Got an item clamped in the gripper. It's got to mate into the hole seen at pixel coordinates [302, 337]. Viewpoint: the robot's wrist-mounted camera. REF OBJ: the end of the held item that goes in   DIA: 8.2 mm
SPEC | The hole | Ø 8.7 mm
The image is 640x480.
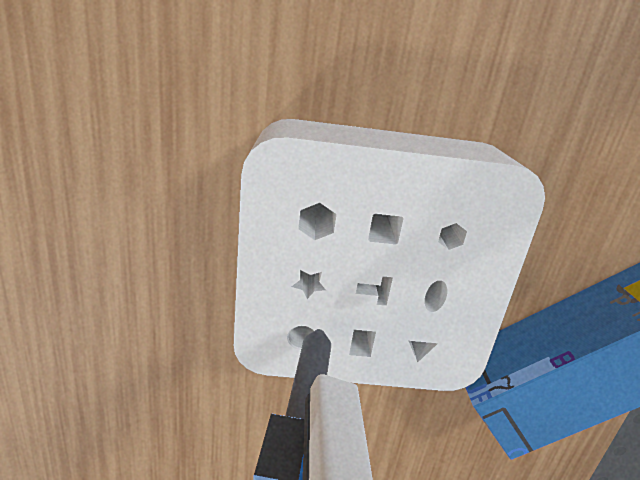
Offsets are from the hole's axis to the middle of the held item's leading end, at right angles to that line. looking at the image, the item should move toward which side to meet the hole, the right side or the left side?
the left side
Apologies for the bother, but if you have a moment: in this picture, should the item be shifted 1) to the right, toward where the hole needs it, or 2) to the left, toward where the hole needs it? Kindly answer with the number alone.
2
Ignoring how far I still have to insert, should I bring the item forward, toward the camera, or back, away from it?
I should bring it back.
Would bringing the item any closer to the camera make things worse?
Yes
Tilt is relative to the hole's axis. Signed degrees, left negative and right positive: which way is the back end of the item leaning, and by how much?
-7°
